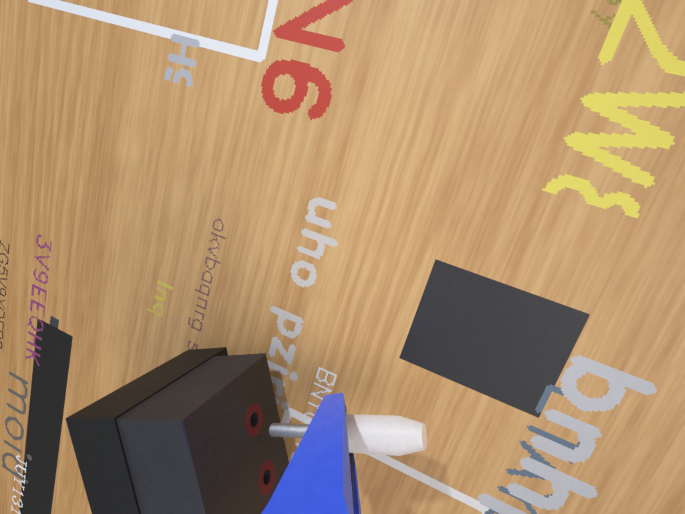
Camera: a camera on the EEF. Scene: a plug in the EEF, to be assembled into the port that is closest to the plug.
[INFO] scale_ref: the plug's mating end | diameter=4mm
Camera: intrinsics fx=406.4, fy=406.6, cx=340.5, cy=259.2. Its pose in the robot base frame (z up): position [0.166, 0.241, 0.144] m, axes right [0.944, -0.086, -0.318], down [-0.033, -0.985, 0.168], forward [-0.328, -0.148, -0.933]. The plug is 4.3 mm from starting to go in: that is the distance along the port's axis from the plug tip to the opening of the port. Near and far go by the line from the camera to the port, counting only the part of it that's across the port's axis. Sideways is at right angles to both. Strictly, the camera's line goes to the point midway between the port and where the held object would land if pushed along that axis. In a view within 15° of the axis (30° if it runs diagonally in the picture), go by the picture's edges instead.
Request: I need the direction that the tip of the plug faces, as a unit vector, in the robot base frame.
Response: [-1.00, -0.08, -0.02]
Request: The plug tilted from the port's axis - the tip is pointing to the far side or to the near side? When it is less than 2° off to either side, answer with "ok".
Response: ok
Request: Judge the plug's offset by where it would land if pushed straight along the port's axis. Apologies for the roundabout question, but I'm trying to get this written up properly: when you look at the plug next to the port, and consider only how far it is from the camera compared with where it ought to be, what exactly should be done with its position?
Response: Move it closer to the camera
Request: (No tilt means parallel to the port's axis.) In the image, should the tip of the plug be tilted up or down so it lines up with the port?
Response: down
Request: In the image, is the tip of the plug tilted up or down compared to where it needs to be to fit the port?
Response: up
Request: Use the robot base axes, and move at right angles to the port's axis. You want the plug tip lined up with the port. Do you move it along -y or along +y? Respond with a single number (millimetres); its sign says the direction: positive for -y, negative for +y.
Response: -4
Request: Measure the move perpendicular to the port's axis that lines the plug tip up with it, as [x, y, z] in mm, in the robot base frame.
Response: [-0.4, 4.0, 1.4]
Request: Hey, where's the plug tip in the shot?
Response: [271, 429]
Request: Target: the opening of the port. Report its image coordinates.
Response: [254, 419]
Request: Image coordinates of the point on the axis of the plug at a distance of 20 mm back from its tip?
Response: [330, 432]
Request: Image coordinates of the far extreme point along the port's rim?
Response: [258, 420]
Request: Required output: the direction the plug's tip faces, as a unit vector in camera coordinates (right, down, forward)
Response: [-0.93, 0.11, 0.36]
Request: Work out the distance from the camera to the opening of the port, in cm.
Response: 13.8 cm
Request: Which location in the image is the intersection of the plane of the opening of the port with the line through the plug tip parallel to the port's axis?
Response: [259, 429]
